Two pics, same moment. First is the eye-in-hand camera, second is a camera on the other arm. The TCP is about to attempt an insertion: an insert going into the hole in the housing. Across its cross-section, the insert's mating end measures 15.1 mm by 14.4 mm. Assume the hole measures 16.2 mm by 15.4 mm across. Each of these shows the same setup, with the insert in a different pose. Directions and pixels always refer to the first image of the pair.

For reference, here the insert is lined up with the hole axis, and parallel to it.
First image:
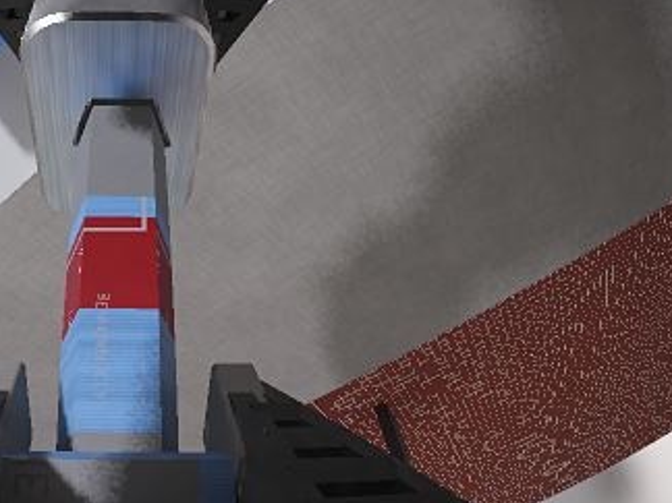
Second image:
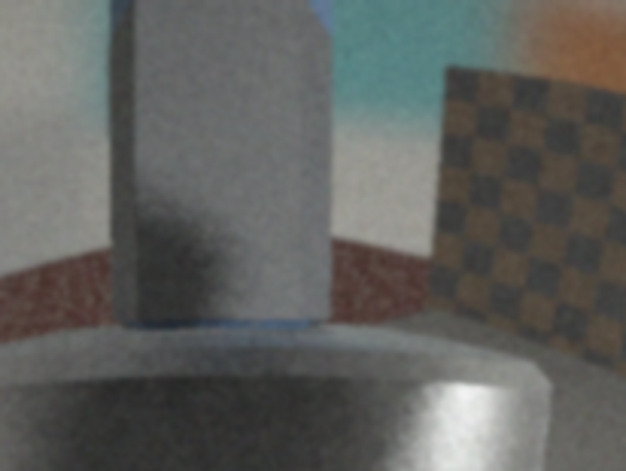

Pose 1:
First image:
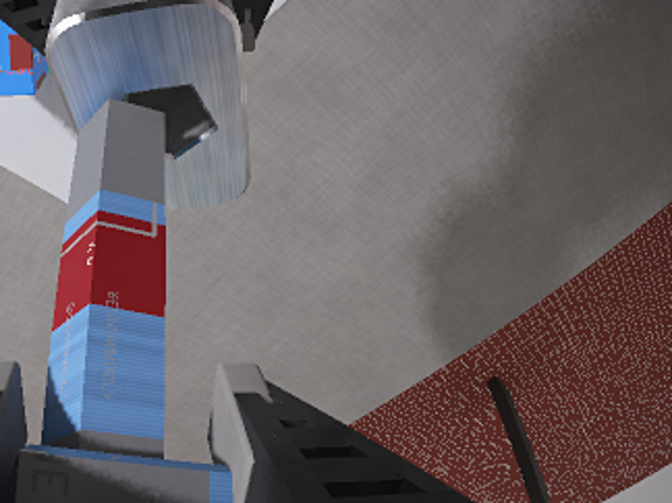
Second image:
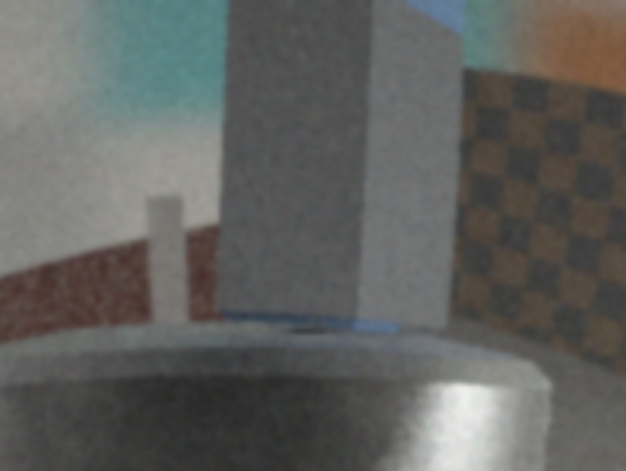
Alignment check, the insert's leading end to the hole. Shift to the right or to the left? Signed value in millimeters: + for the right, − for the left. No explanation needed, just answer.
6.9

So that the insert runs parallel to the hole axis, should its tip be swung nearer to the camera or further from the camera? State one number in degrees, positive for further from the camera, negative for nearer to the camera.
1

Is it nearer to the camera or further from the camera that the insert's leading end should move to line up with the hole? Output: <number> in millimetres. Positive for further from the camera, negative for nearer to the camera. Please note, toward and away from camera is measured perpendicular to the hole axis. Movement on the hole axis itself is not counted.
-1.2

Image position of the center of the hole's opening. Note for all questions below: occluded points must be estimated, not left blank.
(165, 122)

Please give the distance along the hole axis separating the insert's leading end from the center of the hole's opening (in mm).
0.4 mm

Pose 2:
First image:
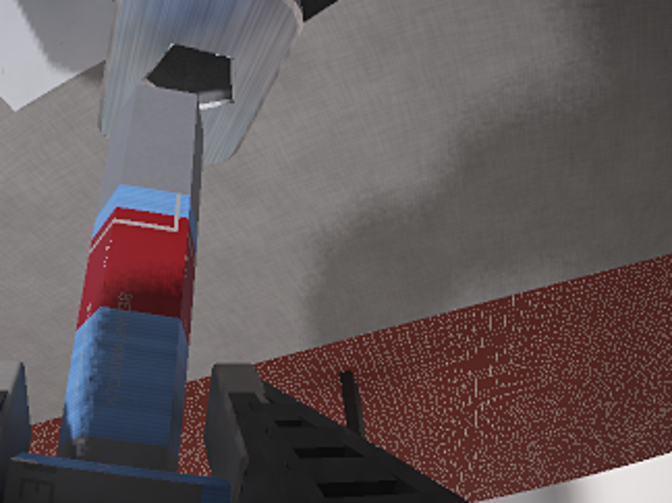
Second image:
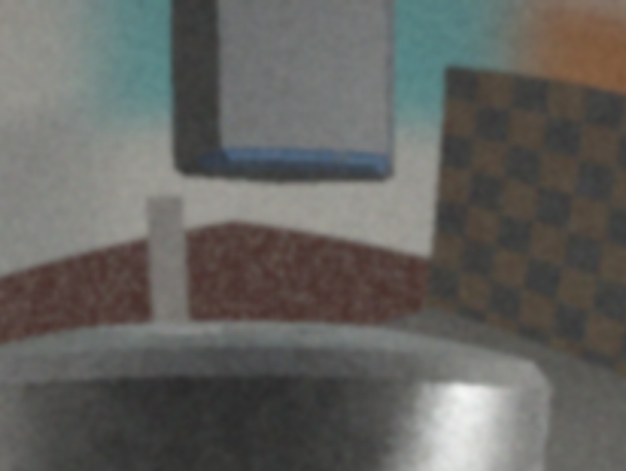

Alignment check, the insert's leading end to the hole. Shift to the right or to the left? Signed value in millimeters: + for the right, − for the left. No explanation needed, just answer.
4.5

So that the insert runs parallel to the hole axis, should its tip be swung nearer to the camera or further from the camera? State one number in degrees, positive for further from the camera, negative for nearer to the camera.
-2

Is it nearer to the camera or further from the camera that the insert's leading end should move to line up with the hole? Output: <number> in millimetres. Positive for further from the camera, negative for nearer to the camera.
0.8

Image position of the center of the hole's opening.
(192, 80)

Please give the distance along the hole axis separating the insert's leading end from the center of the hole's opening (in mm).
11.0 mm
